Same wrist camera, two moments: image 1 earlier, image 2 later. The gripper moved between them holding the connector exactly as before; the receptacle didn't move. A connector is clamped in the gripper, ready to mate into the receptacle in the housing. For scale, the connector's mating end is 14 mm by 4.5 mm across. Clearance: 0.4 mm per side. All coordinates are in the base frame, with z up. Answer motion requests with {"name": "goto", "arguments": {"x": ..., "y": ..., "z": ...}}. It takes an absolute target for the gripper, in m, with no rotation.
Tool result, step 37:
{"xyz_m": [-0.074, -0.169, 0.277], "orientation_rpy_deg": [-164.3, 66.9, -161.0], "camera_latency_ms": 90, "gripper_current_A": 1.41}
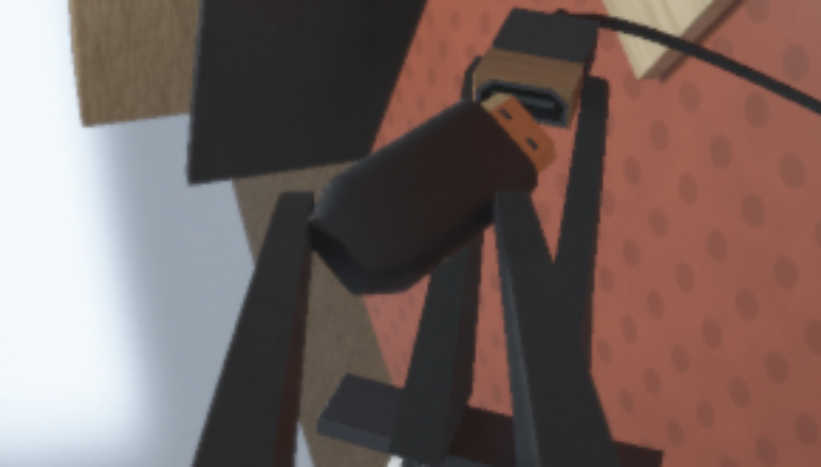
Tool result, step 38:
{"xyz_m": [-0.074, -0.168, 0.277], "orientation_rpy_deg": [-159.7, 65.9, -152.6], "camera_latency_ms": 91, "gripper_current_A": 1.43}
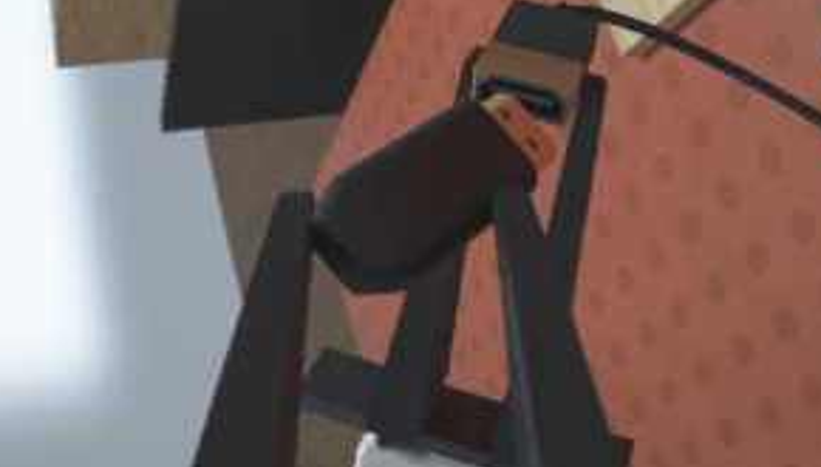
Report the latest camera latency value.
91 ms
